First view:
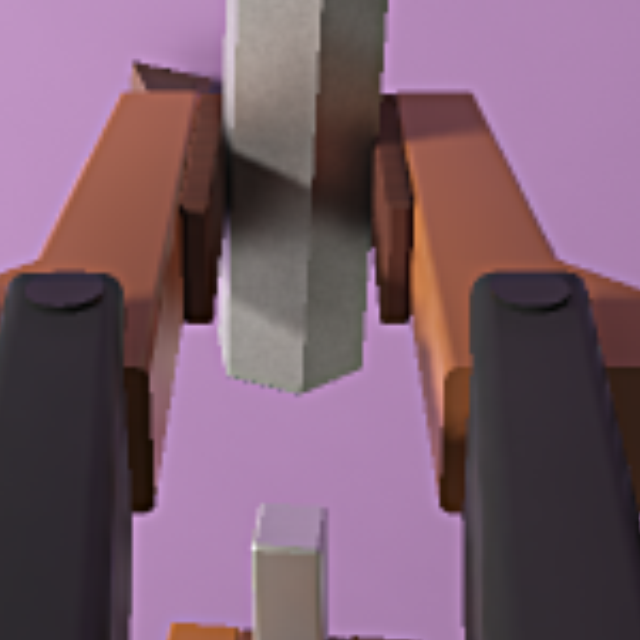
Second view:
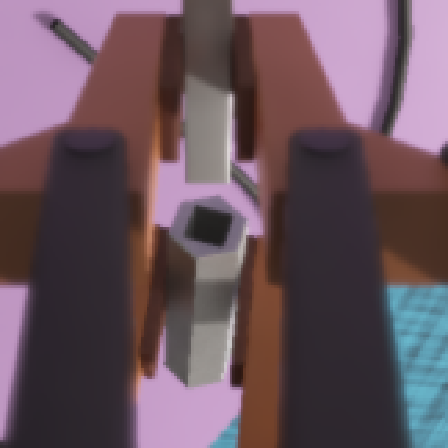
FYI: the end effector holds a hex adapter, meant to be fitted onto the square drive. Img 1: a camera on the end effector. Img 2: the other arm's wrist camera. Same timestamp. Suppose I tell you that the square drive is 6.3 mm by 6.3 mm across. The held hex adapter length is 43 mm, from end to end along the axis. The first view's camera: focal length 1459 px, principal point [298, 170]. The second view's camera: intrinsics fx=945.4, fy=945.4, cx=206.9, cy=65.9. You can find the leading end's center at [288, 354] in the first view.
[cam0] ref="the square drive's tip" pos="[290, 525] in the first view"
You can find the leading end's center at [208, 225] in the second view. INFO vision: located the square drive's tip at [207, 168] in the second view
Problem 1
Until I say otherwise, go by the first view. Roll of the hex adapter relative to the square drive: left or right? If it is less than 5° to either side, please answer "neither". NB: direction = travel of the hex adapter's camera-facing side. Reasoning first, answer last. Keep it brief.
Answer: Across its leading end, its midline runs from [222, 357] to [353, 350]
Matched to the square drive, that would run from [223, 347] to [355, 360]
So it's rolled about 16° right
=> Right

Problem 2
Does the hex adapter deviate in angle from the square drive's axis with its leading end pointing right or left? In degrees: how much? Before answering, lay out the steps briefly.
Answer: Leading end at [288, 354]
30 mm back along its center line: [303, 28]
If it were straight, that would be at [282, 36]
The difference has a component of 21.5 px right
At about 12.83 px/mm, that's 21.5 / 12.83 = 1.7 mm
Its rear end leans asin(1.7 / 30) = 3° that way, so its leading end points left
=> Left, 3°

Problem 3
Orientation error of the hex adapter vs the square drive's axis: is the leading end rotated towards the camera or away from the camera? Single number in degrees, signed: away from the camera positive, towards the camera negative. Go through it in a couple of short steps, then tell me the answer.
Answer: Leading end at [288, 354]
30 mm back along its center line: [303, 28]
If it were straight, that would be at [282, 36]
The difference has a component of 8.6 px away from the camera
At about 5.04 px/mm, that's 8.6 / 5.04 = 1.7 mm
Its rear end leans asin(1.7 / 30) = 3° that way, so its leading end points towards the camera
=> -3

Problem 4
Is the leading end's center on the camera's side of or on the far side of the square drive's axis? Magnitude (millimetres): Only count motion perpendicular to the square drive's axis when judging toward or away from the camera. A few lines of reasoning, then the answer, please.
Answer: The first view: leading end at [288, 354], square drive at [290, 525]
The second view: leading end at [208, 225], square drive at [207, 168]
Let g be the gap along the axis, d the offset away from the first view's camera, and s the offset to the right in the first view
s ≈ 0.2 mm
In the first view it looks 14.5 mm out along the axis: 0.74 g + 0.67 d = 14.5
In the second view it looks 9.0 mm out along the axis: 0.67 g - 0.73 d - 0.1 s = 9.0
Solving: g = 16.8 mm, d = 3.1 mm
=> Far side, 3.1 mm
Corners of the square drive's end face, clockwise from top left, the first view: [264, 502], [323, 506], [316, 548], [255, 543]
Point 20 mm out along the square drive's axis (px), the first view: [286, 343]
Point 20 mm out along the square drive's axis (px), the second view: [207, 253]
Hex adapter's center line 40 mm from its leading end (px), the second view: [198, 349]
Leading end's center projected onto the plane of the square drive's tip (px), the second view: [208, 153]
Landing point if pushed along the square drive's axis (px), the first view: [291, 502]
